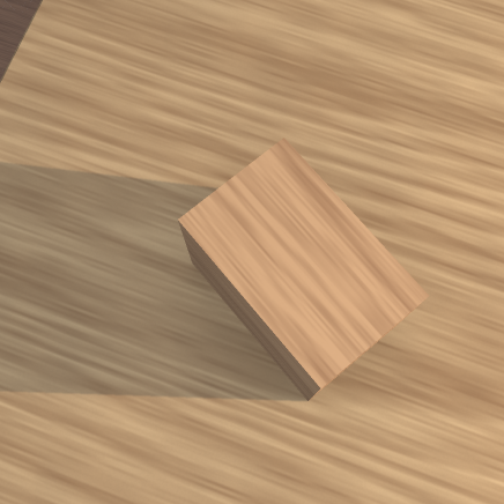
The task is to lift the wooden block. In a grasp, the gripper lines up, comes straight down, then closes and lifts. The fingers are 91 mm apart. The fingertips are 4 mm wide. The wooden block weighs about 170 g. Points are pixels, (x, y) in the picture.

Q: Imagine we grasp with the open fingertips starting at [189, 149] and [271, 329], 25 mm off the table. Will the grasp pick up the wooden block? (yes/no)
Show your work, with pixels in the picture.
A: Way in: a finger hits the wooden block at [267, 316].
Answer: no
